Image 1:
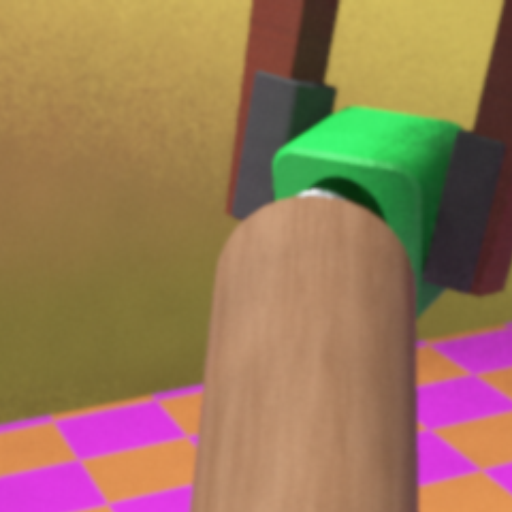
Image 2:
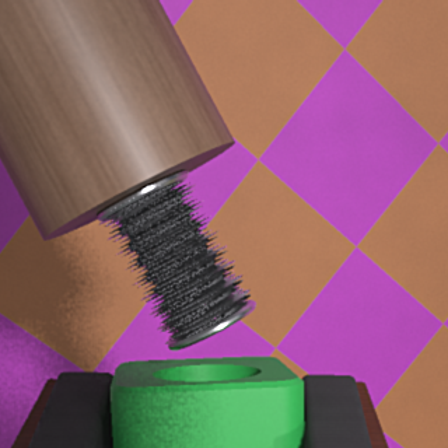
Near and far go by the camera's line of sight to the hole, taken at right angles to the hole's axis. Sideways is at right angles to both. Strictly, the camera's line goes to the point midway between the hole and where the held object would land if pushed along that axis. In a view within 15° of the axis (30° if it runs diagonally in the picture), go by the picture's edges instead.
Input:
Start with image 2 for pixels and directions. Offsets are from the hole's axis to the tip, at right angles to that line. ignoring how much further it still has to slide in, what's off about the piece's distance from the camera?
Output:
it's too close
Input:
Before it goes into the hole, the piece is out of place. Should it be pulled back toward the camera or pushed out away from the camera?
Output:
Pushed out
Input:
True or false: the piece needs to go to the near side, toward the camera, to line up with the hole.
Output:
False
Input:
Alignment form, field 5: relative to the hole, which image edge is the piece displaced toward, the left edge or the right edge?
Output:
Right edge
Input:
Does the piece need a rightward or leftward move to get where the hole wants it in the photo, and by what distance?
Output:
Leftward, 1 mm
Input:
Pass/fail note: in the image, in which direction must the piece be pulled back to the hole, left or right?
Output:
Left
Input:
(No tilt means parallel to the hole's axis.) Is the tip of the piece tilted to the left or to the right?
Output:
The tip is tilted to the right.
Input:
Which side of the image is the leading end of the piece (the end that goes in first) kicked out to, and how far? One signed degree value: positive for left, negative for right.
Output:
-26°
